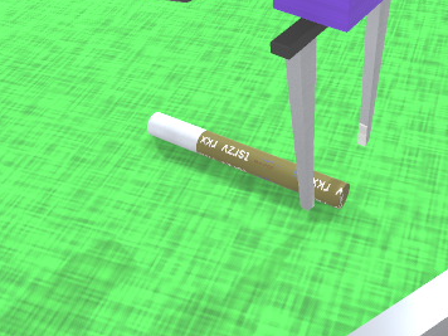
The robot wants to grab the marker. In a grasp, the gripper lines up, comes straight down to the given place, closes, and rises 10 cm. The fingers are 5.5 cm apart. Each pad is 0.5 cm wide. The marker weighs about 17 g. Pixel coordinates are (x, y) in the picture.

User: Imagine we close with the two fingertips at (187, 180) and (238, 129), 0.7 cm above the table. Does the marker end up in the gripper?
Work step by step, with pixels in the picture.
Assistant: Way in: clear.
The fingers overlap it by 0.9 cm from their tips.
Width at the pads: 1.5 cm
Once gripped, the pads press on it about 5° from head-on.
Weight: about 17 g
Center of mass: (242, 157), 1.8 cm horizontally from the middle of where it's gripped
The pads can hold that.
Answer: Yes.
